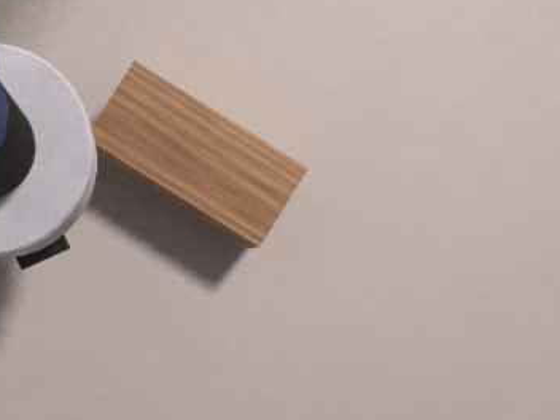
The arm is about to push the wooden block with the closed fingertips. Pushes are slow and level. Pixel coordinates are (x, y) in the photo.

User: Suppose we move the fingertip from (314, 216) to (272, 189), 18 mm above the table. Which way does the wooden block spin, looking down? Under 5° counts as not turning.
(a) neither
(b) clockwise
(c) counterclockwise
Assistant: a
